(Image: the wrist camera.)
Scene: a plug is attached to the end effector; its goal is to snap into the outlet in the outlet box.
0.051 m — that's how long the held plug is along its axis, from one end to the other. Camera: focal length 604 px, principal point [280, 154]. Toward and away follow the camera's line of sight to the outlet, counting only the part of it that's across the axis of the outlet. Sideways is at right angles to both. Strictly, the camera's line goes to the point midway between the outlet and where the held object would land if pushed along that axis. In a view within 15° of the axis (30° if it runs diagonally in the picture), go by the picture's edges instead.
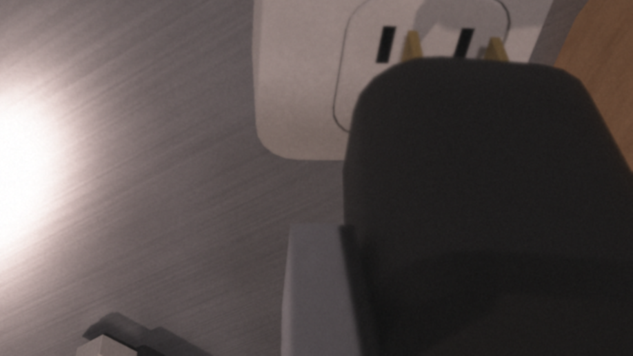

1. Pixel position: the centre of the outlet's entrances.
[417, 72]
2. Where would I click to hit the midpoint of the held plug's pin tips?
[441, 76]
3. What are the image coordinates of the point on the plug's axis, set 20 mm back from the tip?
[461, 159]
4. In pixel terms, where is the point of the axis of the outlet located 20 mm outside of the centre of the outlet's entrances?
[449, 153]
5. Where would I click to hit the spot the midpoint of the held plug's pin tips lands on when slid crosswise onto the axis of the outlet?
[420, 81]
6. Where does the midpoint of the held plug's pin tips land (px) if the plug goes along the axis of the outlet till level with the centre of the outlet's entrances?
[437, 68]
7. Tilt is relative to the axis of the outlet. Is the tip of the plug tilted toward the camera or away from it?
away
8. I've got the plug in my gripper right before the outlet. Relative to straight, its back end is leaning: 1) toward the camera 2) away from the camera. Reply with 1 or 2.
1
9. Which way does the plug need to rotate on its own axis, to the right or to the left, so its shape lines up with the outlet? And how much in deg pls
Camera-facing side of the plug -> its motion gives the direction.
1 deg right
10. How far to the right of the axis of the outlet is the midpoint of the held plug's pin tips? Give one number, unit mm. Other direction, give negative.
3
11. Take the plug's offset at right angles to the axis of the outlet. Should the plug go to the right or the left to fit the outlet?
It should go to the left.
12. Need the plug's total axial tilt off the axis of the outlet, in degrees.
7
